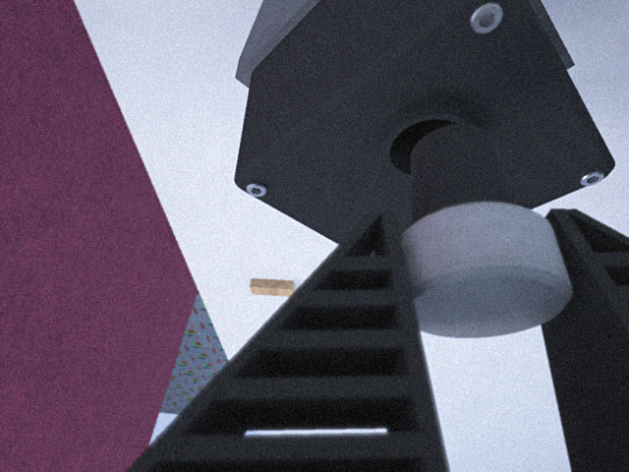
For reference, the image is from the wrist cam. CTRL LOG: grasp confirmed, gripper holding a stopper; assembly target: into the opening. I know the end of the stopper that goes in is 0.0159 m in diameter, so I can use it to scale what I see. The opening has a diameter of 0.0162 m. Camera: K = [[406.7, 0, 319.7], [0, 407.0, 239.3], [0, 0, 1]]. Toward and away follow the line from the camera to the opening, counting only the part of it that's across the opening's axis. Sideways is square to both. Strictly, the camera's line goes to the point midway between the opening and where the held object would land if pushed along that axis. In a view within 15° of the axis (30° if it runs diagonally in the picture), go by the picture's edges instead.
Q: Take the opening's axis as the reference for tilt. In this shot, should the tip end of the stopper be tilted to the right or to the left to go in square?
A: It should be tilted to the left.
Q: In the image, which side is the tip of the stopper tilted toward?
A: Right
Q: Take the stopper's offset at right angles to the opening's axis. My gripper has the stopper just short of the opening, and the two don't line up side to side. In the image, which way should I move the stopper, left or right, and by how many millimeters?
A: Left, 4.0 mm
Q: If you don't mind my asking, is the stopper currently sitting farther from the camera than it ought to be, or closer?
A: closer
